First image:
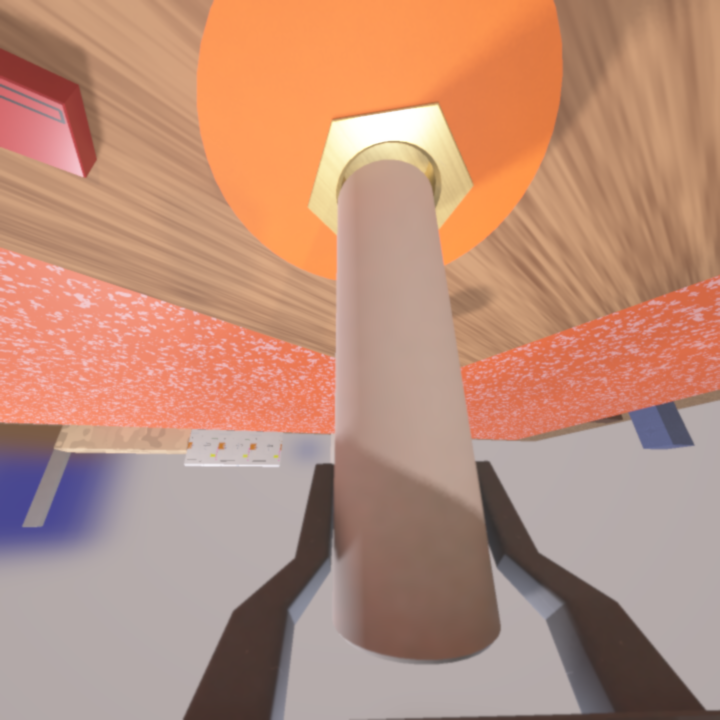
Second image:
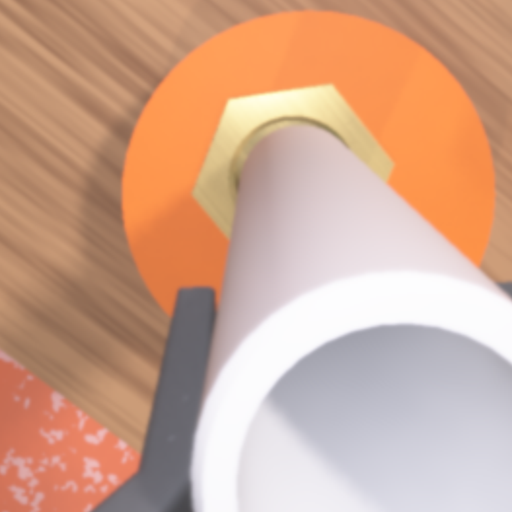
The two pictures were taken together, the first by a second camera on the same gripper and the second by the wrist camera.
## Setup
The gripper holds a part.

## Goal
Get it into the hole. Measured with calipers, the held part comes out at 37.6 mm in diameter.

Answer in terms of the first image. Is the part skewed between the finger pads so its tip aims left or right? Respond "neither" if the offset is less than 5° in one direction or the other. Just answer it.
neither
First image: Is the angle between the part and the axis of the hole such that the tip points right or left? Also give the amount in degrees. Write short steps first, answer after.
Tip at (384, 206)
50 mm back along its center line: (392, 315)
If it were straight, that would be at (392, 311)
The difference has a component of 0.6 px left
At about 3.04 px/mm, that's 0.6 / 3.04 = 0.2 mm
Its back end leans asin(0.2 / 50) = 0° that way
So: 0°
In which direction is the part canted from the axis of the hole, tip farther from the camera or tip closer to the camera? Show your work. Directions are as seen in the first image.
If it were straight, the part would be seen about 38° from end-on
It's seen about 41° from end-on
Its back end leans 41 - 38 = 3° farther from the camera, so its tip points closer to the camera
So: Closer
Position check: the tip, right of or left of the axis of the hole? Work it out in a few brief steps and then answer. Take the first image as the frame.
Tip at (384, 206), hole at (388, 197)
Gap along the axis ≈ 5.6 mm
Pushed straight in, it lands at (384, 197)
Its miss has a component of 4.0 px left
Scale that way ≈ 2.48 px/mm
Offset = 4.0 / 2.48 = 1.6 mm
So: Left
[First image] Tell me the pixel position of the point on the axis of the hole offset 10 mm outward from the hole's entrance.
(389, 214)
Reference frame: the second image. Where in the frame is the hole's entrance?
(293, 179)
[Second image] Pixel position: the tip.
(299, 183)
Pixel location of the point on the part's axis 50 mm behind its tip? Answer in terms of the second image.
(314, 228)
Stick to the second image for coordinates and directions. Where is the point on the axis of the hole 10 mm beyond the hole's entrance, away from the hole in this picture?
(295, 187)
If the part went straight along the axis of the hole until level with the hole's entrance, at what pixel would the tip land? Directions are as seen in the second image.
(298, 179)
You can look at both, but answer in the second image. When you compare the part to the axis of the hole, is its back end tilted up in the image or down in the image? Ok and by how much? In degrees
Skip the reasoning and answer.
Up, 3°
